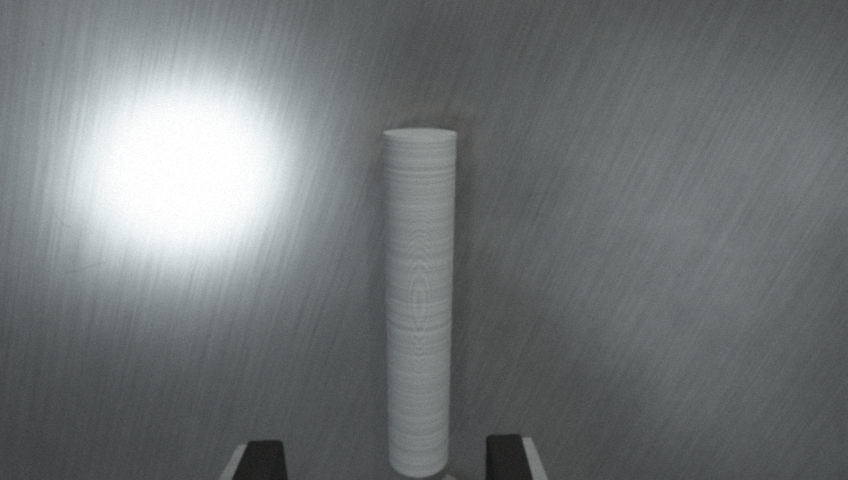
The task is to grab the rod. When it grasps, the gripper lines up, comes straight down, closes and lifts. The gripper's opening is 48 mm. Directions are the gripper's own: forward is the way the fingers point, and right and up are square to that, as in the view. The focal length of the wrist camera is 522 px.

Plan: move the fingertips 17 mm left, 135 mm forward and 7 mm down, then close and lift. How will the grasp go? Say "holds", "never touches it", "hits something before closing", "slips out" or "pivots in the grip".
hits something before closing
